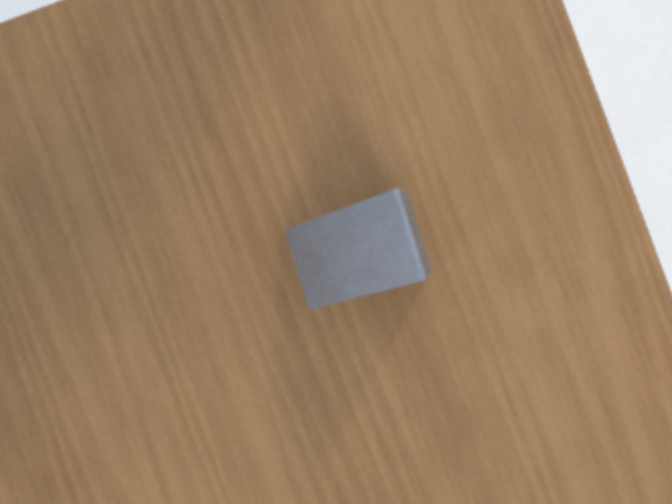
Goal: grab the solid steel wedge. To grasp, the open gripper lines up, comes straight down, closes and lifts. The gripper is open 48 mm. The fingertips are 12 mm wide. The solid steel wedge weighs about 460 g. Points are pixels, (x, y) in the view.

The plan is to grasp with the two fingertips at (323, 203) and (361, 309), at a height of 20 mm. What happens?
It's held firmly, and lifts cleanly.
